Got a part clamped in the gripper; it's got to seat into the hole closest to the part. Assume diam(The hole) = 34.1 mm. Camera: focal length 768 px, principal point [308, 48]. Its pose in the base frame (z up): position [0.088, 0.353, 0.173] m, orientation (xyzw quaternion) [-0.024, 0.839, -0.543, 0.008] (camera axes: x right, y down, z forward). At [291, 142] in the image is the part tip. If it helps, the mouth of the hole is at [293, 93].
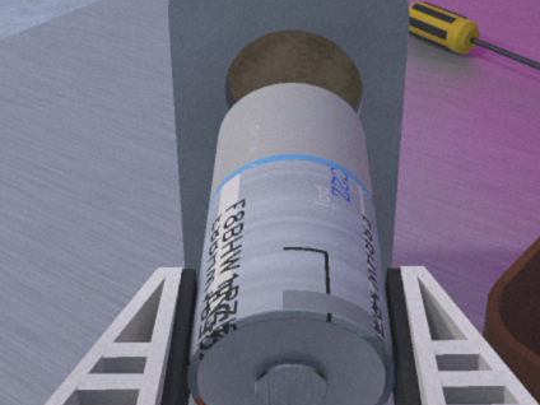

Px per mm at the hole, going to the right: 4.1
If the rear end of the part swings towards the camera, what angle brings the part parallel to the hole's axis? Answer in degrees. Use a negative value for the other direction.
+6.2
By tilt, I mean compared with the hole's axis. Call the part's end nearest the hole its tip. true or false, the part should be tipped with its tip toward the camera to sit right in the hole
false
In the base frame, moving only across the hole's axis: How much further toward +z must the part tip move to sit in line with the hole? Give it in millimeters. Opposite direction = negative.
+3.0
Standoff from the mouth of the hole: 18.2 mm
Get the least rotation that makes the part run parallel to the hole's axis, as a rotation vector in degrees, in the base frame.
[7, 0, -4]
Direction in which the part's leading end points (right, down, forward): [-0.02, -0.51, 0.86]
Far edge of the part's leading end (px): [283, 197]
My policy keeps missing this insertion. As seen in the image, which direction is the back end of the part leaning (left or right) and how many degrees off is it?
Right, 4.7 degrees
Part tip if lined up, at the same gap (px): [288, 131]
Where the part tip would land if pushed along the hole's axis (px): [296, 104]
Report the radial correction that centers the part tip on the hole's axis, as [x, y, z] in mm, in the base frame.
[0.8, 0.0, 3.0]
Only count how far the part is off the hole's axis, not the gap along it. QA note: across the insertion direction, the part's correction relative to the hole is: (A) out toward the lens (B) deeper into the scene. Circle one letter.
A
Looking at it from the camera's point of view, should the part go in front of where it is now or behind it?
front
